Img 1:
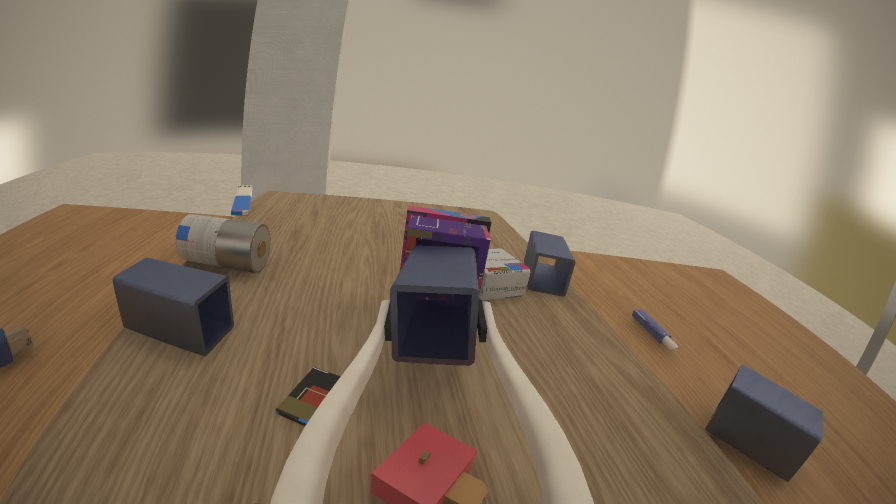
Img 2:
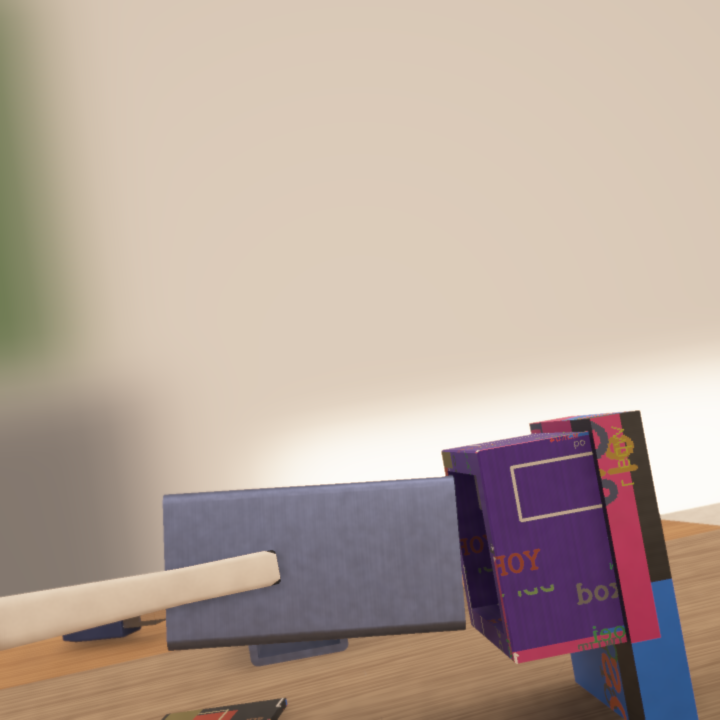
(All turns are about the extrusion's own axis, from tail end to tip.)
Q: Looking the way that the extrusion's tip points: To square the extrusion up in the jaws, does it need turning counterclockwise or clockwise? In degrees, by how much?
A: counterclockwise, 0.3 deg
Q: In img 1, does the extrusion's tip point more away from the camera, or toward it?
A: away
